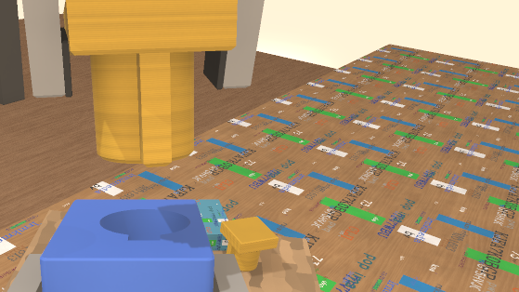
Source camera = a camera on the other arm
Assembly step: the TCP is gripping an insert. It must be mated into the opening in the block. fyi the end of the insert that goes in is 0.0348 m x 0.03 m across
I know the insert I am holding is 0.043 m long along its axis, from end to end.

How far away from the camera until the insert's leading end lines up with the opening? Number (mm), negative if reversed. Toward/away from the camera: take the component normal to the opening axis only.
17
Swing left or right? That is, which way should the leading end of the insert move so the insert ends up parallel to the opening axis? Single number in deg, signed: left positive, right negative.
2
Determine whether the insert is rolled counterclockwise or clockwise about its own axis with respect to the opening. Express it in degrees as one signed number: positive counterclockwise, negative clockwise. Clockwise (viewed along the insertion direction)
10
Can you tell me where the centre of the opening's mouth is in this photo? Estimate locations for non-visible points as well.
[145, 221]
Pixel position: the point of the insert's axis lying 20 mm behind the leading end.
[143, 86]
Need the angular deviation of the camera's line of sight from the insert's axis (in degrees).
79
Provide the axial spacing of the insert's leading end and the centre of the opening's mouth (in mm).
27
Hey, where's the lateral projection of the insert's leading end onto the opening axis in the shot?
[144, 146]
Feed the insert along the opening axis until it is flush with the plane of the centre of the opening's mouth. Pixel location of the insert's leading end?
[146, 236]
